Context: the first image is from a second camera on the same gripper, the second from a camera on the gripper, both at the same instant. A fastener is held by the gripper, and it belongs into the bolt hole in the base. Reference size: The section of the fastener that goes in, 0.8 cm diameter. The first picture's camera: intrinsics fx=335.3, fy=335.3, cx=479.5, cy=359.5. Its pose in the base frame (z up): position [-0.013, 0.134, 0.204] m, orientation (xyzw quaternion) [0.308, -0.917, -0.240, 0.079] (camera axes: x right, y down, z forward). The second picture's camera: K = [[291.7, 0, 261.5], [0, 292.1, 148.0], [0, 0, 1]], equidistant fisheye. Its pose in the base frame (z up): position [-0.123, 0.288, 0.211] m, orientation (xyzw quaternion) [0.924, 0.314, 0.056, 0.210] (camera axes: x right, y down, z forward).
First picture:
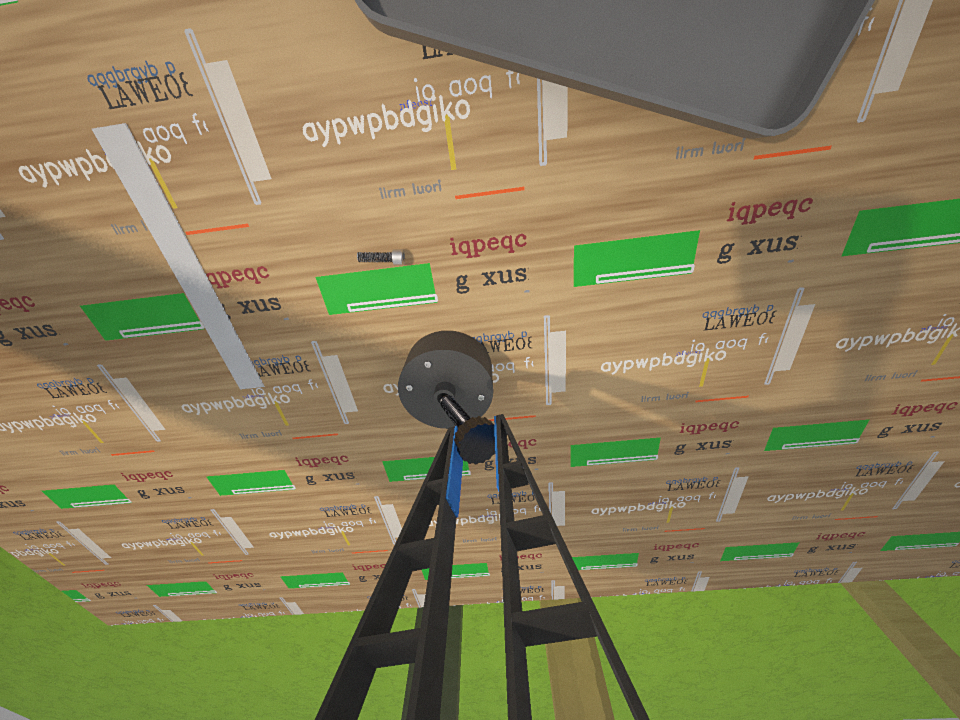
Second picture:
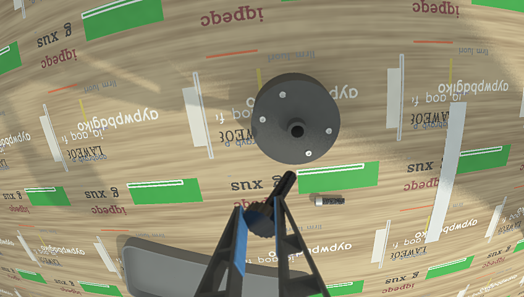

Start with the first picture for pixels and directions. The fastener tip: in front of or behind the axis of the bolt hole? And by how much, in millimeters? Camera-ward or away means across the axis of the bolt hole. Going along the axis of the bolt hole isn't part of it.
17.8 mm in front
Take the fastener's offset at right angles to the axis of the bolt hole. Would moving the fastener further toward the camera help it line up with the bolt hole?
No
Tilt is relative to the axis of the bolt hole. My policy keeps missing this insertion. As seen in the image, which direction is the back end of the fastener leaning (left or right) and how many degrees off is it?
Right, 23 degrees
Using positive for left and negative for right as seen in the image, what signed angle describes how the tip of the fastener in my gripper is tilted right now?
23°
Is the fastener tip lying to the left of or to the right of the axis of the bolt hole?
Right
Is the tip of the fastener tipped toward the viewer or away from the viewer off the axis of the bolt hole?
Away
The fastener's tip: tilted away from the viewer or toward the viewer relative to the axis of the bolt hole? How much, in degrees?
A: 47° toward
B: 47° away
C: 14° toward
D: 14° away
D
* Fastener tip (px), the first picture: (447, 401)
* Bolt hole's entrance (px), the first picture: (443, 398)
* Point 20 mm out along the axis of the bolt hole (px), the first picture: (440, 419)
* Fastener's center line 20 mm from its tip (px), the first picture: (461, 419)
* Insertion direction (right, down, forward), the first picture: [0.00, -0.49, 0.87]
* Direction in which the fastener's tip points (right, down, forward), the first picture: [-0.41, -0.31, 0.85]
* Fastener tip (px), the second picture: (290, 175)
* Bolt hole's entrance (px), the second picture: (297, 131)
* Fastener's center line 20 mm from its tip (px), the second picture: (277, 197)
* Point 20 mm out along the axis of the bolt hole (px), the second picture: (300, 144)
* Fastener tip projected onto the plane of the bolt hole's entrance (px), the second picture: (288, 155)
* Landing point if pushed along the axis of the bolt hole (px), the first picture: (451, 374)
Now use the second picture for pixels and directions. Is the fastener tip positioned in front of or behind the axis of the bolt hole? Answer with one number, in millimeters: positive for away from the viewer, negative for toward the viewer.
15.9
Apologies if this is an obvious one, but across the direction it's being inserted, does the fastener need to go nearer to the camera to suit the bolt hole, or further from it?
nearer
